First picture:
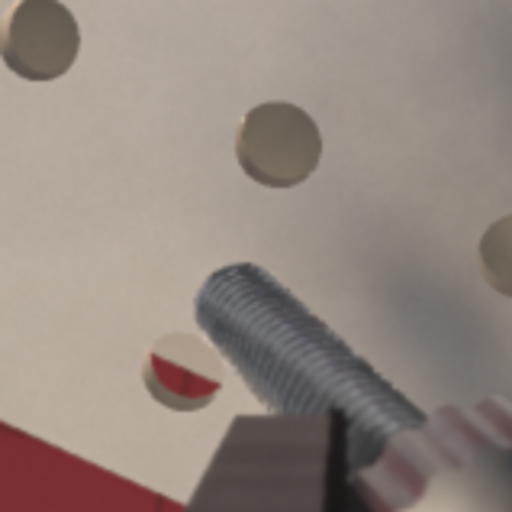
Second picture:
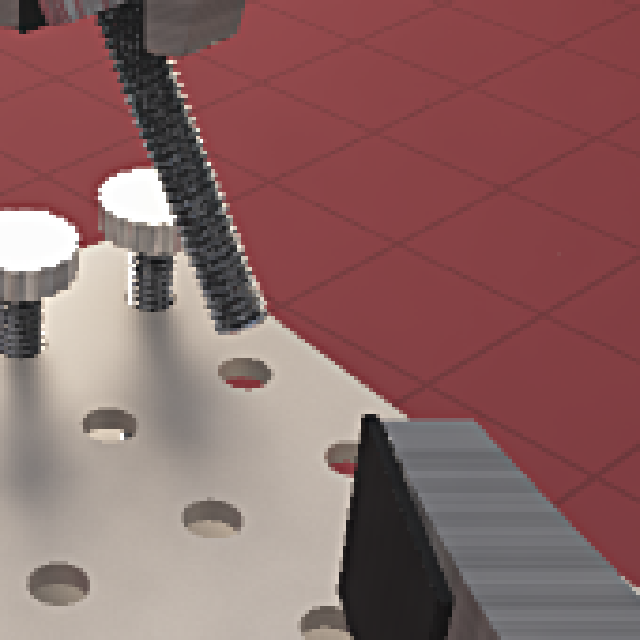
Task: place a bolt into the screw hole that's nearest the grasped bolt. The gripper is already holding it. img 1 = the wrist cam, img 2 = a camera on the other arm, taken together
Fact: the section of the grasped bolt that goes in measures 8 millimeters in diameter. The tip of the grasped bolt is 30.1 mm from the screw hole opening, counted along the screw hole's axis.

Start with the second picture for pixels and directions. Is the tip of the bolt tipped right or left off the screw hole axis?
Right
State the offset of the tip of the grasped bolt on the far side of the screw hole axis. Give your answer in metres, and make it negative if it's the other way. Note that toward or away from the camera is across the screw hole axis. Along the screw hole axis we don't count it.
0.0069
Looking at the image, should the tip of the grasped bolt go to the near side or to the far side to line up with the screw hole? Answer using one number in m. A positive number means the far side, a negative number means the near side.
-0.0069
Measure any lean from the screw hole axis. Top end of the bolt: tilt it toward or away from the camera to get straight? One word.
toward
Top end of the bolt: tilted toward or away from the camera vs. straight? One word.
away
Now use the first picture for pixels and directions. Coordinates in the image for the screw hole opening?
[277, 145]
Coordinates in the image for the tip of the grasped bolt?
[236, 304]
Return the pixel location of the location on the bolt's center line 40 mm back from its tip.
[420, 492]
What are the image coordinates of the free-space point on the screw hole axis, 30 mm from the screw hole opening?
[217, 224]
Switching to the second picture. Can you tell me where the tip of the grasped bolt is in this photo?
[242, 323]
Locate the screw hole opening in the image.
[212, 519]
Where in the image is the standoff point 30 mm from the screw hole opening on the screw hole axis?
[227, 351]
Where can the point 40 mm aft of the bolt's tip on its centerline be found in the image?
[138, 55]
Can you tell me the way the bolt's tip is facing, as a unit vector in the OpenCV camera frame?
[0.39, 0.87, 0.29]
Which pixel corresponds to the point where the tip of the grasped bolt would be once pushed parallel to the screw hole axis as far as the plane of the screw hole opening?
[226, 490]
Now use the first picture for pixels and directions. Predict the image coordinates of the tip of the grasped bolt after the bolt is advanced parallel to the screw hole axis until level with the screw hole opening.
[293, 212]
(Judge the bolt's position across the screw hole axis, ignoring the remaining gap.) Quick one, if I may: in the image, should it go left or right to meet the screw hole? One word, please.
left
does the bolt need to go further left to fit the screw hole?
yes
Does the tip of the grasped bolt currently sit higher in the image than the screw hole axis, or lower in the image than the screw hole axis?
Lower
